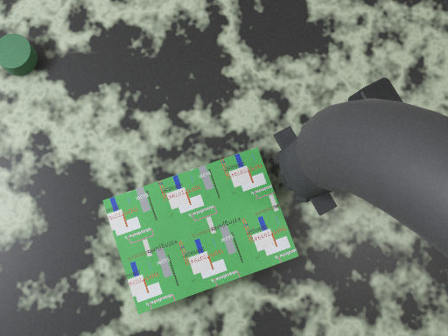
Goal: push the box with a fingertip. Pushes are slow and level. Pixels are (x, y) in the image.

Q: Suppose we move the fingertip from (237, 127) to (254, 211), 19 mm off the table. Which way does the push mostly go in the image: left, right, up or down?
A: down

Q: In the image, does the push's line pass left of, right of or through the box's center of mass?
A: Right of it

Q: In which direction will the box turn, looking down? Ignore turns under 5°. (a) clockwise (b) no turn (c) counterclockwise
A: a
